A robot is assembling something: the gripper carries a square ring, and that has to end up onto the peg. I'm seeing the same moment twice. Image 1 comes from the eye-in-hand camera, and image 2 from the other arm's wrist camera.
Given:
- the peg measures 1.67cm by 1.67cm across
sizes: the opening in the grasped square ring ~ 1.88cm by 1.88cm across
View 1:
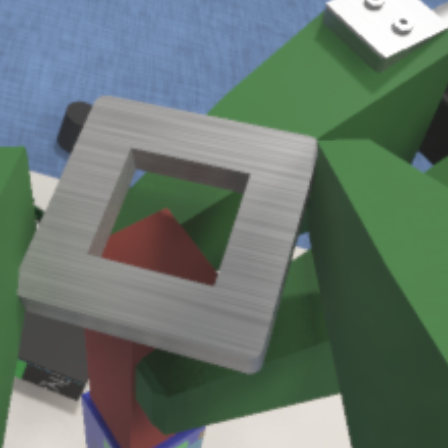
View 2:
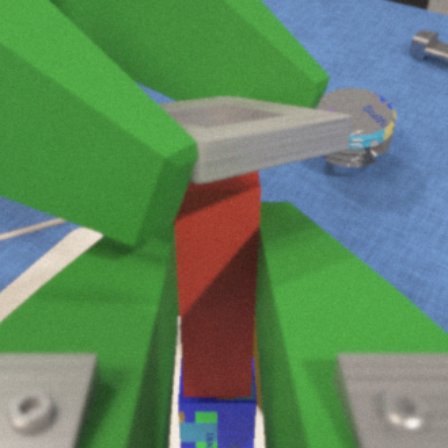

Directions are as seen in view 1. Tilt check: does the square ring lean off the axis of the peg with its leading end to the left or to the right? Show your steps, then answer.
Leading end at [174, 233]
10 mm back along its center line: [167, 199]
If it were straight, that would be at [177, 193]
The difference has a component of 9.9 px to the left
At about 7.13 px/mm, that's 9.9 / 7.13 = 1.4 mm
Its back end leans asin(1.4 / 10) = 8° that way, so its leading end points to the right
Answer: right
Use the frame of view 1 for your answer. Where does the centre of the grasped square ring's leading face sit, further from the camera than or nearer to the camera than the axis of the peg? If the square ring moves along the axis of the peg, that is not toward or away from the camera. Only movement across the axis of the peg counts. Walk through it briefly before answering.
View 1: leading end at [174, 233], peg at [150, 266]
View 2: leading end at [215, 146], peg at [217, 171]
Let g be the gap along the axis, d the offset away from view 1's camera, and s the offset to the right in view 1
s ≈ 3.2 mm
In view 1 it looks 5.2 mm out along the axis: 0.53 g + 0.85 d - 0.02 s = 5.2
In view 2 it looks 4.5 mm out along the axis: 0.9 g - 0.25 d - 0.35 s = 4.5
Solving: g = 6.8 mm, d = 2.0 mm
Answer: further
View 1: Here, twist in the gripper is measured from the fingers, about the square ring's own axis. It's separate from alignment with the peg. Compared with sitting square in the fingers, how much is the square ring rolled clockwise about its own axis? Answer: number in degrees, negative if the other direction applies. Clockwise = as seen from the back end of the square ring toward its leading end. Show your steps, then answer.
Across its leading end, its midline runs from [65, 206] to [291, 261]
Square in the fingers, that would run from [56, 240] to [294, 226]
So it's rolled about 19° clockwise
Answer: 19
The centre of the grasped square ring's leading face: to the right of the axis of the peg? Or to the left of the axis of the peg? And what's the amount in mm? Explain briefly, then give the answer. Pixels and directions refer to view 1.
Leading end at [174, 233], peg at [150, 266]
Gap along the axis ≈ 6.8 mm
Pushed straight on, it lands at [171, 257]
Its miss has a component of 20.5 px to the right
Scale that way ≈ 6.38 px/mm
Offset = 20.5 / 6.38 = 3.2 mm
Answer: right, 3.2 mm
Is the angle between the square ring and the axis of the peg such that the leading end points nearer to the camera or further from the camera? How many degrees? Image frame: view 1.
further, 6°
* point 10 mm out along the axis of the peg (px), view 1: [152, 230]
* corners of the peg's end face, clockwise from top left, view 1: [77, 251], [166, 207], [224, 282], [132, 333]
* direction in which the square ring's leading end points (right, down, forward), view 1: [0.11, 0.50, 0.86]
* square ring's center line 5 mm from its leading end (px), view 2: [215, 120]
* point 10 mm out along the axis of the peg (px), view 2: [217, 123]
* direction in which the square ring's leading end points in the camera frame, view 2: [0.01, 0.92, 0.39]
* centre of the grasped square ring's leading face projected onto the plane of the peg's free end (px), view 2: [215, 179]
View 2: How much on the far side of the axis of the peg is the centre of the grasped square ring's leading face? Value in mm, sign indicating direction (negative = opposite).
-3.8
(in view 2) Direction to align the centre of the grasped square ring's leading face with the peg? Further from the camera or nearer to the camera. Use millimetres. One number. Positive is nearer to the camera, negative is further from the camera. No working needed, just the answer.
-3.8
